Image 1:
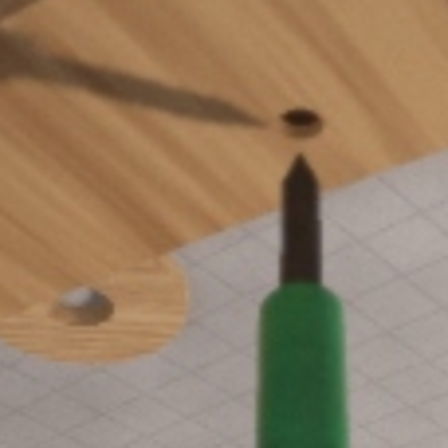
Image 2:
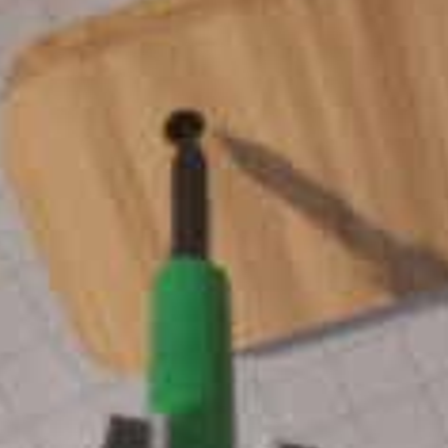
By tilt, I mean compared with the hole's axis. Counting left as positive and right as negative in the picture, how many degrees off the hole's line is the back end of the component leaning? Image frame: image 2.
7°

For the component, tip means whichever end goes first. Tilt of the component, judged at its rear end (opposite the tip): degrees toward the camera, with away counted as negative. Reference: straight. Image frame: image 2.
-14°

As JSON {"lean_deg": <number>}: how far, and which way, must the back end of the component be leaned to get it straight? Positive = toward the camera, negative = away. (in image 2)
{"lean_deg": 14}

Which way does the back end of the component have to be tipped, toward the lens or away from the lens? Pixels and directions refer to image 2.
Toward the lens

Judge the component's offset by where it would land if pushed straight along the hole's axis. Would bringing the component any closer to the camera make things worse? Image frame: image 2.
Yes

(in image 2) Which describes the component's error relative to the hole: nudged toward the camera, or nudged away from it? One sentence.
It's nudged toward the camera.
